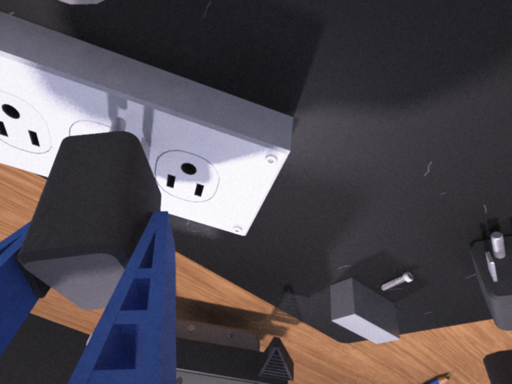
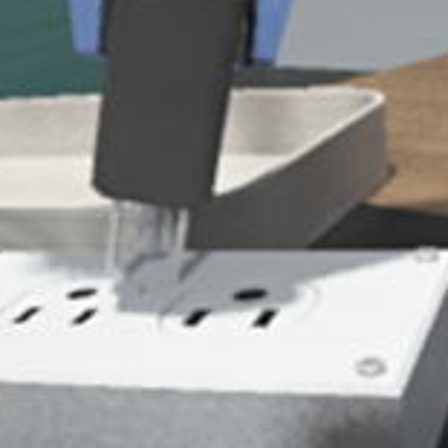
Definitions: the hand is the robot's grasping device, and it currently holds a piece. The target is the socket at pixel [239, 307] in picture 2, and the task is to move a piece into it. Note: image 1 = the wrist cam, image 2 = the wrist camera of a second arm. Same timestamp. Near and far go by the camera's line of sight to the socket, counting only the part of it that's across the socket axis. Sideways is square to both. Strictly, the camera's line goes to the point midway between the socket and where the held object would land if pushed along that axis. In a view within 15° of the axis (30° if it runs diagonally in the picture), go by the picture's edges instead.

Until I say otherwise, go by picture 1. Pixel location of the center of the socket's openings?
(186, 178)
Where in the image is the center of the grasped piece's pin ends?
(124, 134)
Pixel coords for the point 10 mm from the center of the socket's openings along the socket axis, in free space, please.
(179, 195)
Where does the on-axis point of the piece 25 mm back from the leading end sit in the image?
(115, 185)
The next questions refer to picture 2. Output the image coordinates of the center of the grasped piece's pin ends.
(145, 262)
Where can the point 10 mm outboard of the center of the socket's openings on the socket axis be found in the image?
(232, 254)
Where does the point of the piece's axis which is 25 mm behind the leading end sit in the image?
(161, 142)
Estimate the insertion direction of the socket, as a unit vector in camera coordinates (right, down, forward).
[0.05, 0.92, 0.40]
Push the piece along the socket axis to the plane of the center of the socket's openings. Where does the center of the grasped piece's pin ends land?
(147, 275)
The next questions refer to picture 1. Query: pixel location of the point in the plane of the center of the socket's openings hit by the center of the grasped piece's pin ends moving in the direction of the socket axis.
(127, 130)
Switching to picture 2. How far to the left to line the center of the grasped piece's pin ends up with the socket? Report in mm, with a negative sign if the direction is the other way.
-16
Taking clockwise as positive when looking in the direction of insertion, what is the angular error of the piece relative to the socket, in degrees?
-18.8°
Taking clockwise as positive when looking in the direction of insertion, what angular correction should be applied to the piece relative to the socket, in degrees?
18.8°
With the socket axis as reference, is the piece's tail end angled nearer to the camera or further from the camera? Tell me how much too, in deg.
6.8 degrees nearer
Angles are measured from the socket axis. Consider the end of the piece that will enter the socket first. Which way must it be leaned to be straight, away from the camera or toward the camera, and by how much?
Toward the camera, 6.8°
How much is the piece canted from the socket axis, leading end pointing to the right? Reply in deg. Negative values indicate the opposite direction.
-14.7
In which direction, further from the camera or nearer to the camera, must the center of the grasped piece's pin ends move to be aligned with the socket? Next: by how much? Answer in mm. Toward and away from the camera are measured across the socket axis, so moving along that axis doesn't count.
25 mm nearer
